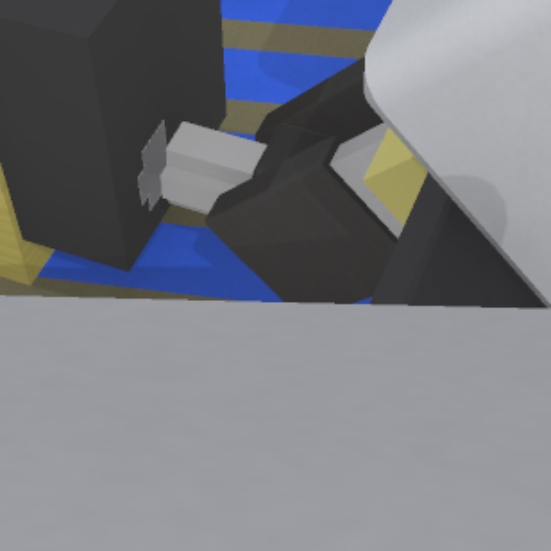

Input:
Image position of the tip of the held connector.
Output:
[174, 162]

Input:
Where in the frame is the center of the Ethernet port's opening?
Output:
[156, 166]

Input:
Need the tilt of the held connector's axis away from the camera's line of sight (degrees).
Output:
72 deg

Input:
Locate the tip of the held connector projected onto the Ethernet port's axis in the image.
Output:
[173, 170]

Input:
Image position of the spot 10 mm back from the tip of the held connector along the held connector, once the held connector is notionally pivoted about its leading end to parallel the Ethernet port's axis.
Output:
[233, 178]

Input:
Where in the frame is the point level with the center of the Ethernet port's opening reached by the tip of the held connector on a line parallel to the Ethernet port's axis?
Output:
[157, 157]

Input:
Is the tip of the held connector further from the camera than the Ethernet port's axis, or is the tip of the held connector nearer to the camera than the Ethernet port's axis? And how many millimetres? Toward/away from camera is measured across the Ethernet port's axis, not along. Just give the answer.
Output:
nearer, 0.6 mm

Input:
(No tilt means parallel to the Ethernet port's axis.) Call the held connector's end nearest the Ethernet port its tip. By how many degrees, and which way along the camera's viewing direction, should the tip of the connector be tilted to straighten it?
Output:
3° away from the camera
